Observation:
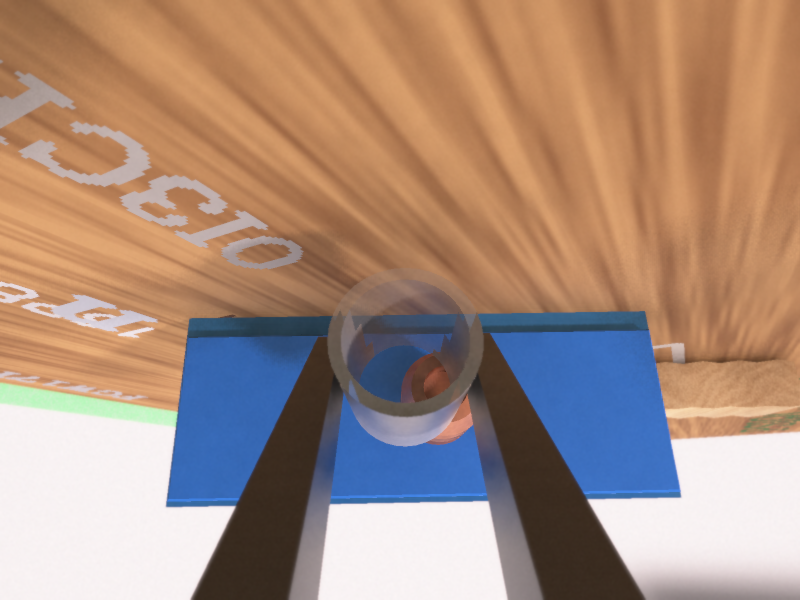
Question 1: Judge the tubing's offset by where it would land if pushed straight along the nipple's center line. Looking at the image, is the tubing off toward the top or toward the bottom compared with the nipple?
It's off toward the bottom of the image.
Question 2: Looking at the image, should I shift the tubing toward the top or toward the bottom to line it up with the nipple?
Shift it toward the top of the image.
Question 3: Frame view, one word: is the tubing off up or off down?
down
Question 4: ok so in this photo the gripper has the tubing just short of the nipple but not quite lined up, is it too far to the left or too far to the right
too far to the left
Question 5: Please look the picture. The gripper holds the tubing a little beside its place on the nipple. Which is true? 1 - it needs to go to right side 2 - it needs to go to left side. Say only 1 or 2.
1
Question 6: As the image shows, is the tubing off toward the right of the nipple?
No
